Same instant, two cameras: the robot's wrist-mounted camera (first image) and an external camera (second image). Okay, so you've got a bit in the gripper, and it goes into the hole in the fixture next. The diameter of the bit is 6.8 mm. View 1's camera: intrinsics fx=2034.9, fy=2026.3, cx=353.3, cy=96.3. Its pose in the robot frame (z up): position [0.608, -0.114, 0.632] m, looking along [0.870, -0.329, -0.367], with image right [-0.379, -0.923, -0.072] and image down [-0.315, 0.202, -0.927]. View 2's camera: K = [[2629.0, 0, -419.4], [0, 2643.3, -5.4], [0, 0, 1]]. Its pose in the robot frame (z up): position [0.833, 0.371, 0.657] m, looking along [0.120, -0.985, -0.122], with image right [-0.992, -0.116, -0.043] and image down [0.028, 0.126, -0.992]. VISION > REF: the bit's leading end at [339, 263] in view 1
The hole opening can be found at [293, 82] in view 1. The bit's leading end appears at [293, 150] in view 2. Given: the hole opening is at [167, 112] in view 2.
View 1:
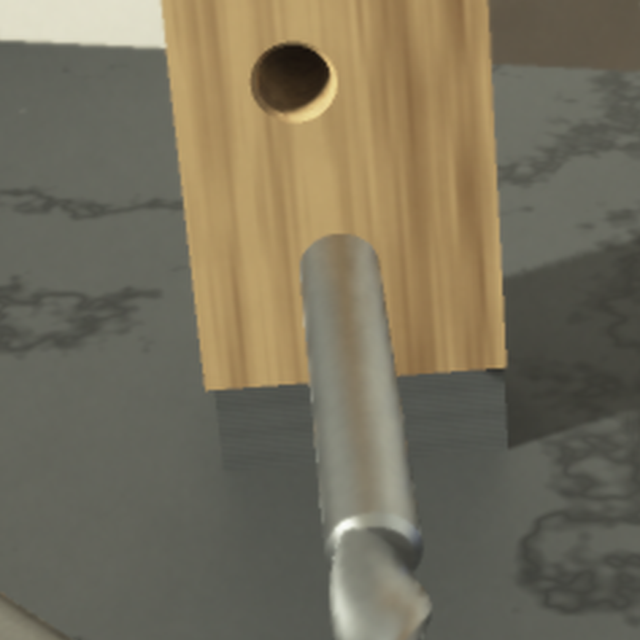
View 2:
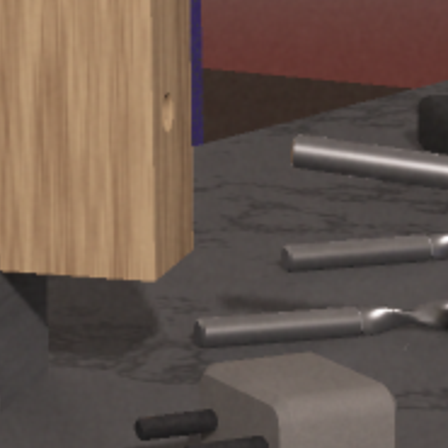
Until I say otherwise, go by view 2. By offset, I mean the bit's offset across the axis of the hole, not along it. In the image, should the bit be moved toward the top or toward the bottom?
Top

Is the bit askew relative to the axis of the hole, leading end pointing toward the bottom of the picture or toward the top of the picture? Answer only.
up

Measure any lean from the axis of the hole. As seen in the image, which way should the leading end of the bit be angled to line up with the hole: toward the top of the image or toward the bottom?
bottom

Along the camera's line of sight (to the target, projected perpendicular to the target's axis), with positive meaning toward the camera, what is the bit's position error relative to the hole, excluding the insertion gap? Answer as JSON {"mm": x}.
{"mm": -5}

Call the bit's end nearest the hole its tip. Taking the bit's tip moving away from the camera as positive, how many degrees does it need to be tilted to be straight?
3°

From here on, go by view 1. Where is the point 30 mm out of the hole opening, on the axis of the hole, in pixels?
[293, 214]

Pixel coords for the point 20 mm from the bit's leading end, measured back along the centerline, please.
[356, 402]

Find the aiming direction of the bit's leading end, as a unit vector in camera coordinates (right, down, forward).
[-0.07, -0.46, 0.88]

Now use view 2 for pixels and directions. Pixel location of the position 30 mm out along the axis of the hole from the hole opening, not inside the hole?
[316, 118]

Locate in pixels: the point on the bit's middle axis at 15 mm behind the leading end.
[369, 161]

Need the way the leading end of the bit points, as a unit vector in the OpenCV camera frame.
[-0.90, -0.12, 0.41]

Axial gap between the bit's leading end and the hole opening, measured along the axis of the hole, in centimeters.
2.5 cm

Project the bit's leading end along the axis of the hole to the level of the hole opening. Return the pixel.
[172, 145]

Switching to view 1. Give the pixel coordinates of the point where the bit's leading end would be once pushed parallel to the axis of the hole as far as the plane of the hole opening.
[333, 150]

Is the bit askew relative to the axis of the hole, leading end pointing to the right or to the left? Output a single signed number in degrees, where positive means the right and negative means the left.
-2

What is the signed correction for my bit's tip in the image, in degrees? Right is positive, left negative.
2°
